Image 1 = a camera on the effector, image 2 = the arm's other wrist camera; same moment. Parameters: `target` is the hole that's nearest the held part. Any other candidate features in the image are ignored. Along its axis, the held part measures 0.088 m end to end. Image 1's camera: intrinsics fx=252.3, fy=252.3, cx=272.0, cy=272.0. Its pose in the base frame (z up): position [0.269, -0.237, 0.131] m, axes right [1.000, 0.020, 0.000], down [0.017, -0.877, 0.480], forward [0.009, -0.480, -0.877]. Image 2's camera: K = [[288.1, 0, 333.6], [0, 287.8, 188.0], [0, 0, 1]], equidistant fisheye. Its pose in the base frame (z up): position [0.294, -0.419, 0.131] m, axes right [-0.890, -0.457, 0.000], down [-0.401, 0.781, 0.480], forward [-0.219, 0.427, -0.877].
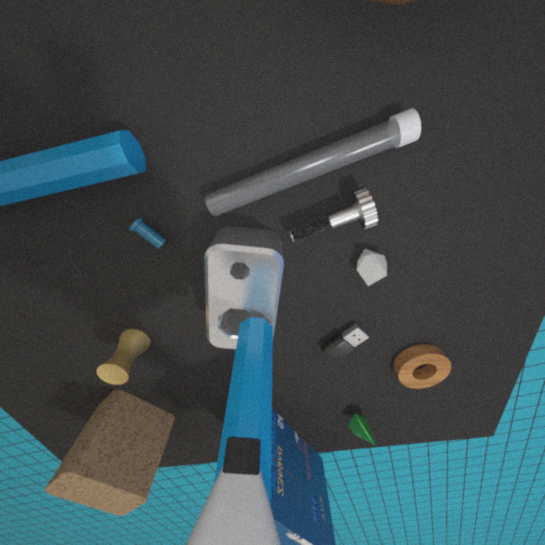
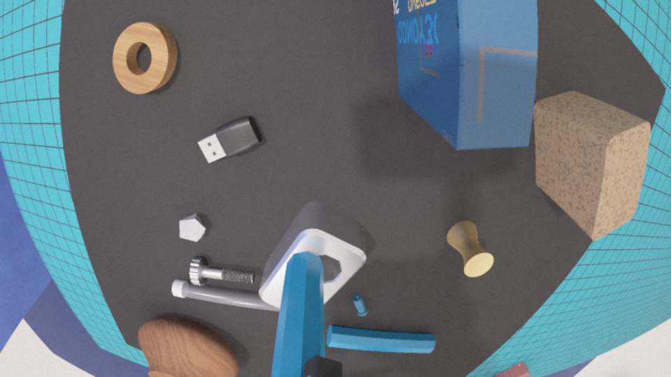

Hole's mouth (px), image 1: (237, 324)
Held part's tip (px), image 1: (255, 329)
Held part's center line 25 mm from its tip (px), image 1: (252, 371)
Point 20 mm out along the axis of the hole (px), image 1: (231, 352)
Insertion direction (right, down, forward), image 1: [0.00, -0.48, 0.88]
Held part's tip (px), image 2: (305, 265)
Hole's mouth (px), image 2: (322, 270)
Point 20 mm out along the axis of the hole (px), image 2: (321, 300)
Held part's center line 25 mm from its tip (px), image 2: (302, 303)
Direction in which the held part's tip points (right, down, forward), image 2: [-0.04, -0.43, 0.90]
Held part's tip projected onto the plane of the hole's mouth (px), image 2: (305, 261)
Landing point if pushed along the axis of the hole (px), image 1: (256, 326)
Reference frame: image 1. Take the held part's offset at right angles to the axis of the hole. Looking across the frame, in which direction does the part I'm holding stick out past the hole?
To the right.
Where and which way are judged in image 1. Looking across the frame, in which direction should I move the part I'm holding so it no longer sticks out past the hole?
To the left.
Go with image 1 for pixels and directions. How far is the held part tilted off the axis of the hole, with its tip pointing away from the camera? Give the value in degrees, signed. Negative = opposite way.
-4
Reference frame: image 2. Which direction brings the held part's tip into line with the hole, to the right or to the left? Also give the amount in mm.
Right, 9 mm
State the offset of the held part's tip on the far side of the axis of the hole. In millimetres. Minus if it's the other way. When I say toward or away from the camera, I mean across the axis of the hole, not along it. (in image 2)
-5
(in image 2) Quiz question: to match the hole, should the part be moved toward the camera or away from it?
Away from it
